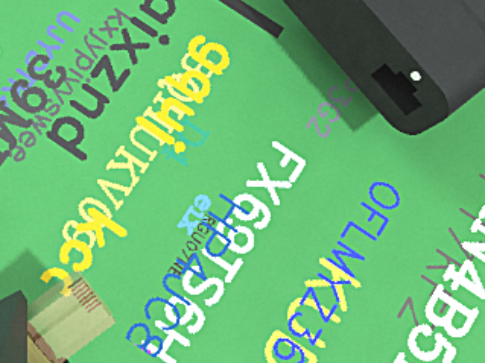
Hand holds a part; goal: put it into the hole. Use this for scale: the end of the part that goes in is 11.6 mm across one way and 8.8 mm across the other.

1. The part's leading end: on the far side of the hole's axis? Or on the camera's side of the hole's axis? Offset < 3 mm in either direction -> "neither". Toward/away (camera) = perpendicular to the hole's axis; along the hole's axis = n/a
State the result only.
neither

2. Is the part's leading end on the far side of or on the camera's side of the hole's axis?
camera's side

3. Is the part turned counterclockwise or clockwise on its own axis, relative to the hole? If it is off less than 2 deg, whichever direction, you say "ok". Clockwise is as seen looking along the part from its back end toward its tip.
clockwise

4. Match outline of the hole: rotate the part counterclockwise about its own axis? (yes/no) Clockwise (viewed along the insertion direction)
yes

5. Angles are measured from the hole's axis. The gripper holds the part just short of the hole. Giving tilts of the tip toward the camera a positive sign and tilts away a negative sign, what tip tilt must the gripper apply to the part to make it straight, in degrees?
-11°

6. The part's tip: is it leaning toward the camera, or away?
toward

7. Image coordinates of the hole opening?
(395, 89)

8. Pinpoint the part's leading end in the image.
(96, 294)

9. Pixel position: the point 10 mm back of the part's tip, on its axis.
(57, 324)

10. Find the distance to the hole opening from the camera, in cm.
17.9 cm

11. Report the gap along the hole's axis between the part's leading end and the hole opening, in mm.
81

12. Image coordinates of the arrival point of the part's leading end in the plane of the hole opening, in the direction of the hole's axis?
(387, 70)
